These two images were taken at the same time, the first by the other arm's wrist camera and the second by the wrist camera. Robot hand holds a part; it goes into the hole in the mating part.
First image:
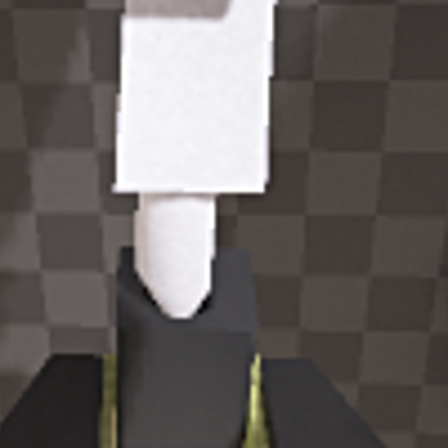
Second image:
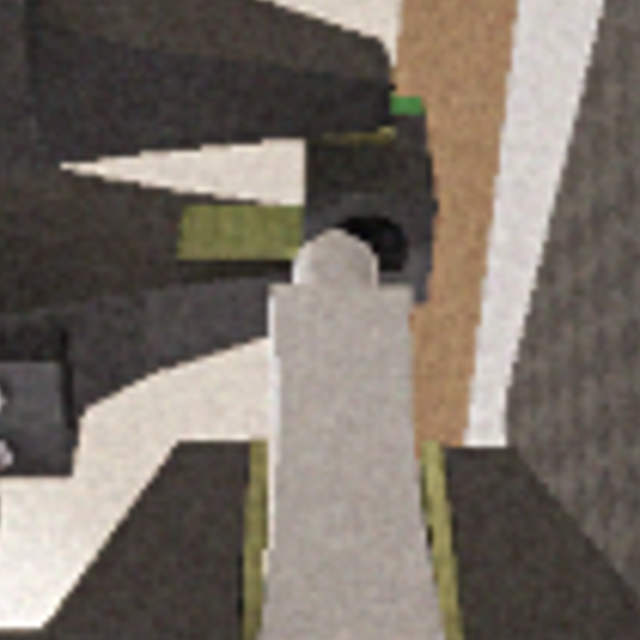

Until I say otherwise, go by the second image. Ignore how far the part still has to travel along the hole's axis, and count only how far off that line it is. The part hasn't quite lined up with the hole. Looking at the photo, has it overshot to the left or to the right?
It has overshot to the left.
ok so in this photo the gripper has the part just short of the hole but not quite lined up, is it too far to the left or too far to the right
too far to the left
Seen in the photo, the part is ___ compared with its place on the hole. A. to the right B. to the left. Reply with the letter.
B
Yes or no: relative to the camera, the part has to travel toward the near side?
No
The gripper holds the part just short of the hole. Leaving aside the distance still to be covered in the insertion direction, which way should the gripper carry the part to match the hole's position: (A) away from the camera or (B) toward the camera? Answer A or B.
A
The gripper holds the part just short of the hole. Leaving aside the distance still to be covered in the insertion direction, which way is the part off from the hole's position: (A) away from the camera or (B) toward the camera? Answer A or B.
B
